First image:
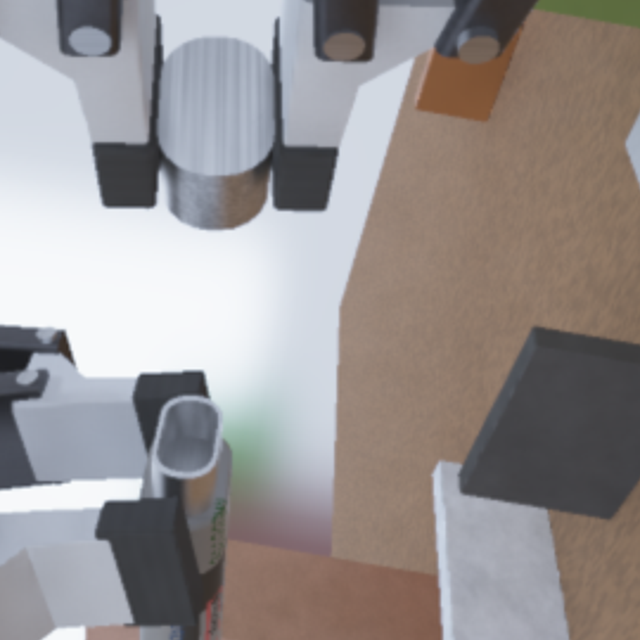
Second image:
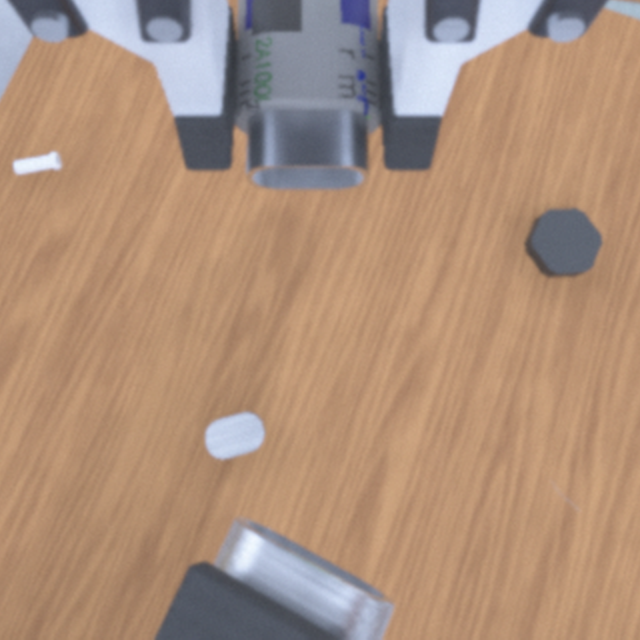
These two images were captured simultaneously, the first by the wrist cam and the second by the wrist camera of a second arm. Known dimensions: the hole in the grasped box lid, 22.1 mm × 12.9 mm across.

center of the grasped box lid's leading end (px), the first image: [215, 162]
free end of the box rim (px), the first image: [188, 434]
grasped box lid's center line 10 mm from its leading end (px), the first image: [216, 122]
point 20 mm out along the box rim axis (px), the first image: [191, 351]
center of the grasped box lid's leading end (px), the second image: [314, 558]
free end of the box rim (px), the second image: [308, 178]
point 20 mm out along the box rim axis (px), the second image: [308, 295]
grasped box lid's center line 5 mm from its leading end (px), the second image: [298, 593]
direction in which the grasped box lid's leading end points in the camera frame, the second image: [0.44, -0.84, 0.32]
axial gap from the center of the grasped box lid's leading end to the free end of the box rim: 58.0 mm
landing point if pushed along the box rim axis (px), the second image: [313, 184]
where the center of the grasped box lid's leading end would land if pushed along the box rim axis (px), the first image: [203, 432]

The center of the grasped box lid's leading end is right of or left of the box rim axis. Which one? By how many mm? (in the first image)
2.9 mm right

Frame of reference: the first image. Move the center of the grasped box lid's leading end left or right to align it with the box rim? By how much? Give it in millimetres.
2.9 mm left

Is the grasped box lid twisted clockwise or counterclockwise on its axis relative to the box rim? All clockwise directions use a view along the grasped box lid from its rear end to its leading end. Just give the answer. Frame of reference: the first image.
counterclockwise

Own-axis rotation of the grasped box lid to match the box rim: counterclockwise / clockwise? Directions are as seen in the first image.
clockwise

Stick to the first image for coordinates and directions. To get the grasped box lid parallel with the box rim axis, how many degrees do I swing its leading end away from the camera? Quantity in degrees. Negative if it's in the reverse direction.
-26

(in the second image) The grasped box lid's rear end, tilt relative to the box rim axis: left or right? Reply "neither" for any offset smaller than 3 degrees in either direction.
left

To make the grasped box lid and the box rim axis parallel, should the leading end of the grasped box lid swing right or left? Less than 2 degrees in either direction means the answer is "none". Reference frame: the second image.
left
